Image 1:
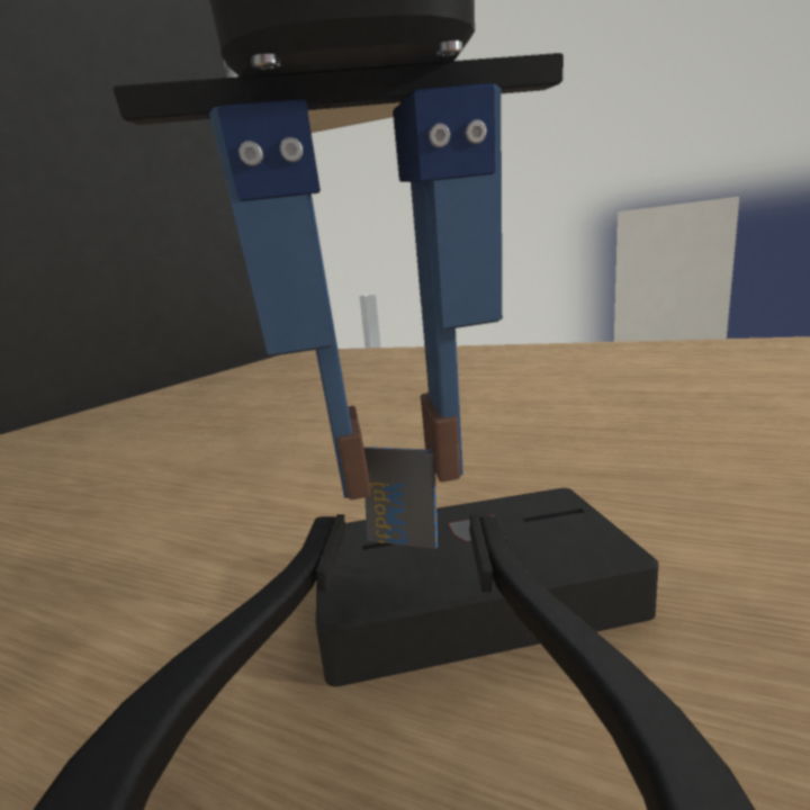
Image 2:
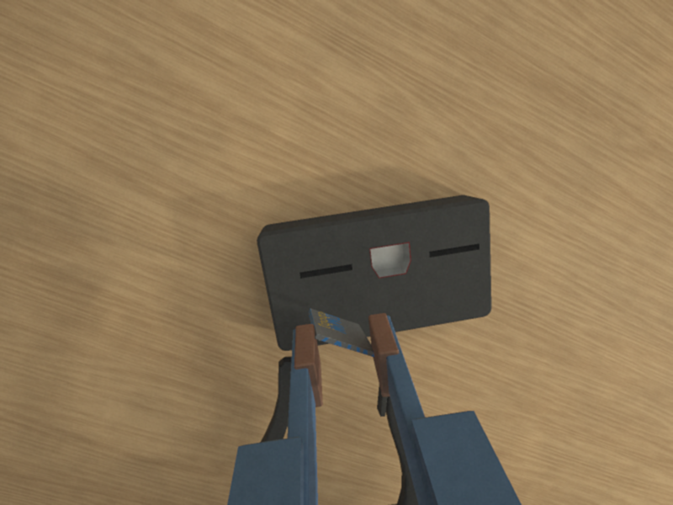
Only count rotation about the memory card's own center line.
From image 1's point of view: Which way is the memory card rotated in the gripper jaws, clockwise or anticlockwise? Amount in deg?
29.1° clockwise
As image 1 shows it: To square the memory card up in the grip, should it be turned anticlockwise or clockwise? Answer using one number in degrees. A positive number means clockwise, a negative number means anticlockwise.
-29.1
